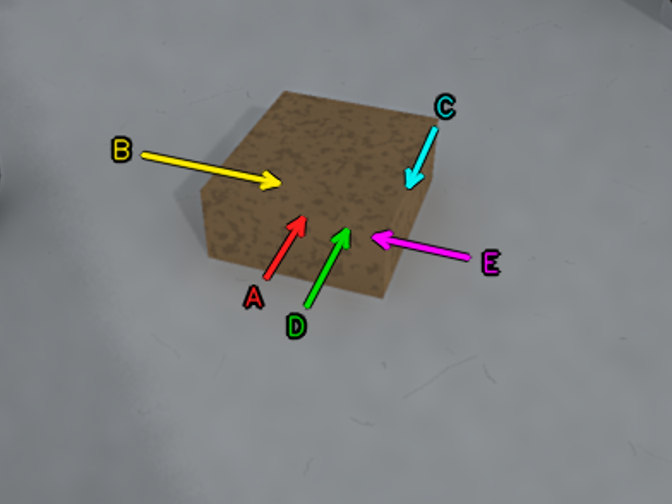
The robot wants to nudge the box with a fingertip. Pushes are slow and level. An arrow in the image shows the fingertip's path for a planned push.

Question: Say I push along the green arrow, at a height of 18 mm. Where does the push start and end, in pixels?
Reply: From (307, 305) to (346, 231)

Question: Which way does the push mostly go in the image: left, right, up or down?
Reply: up

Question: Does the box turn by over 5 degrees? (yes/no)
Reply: yes
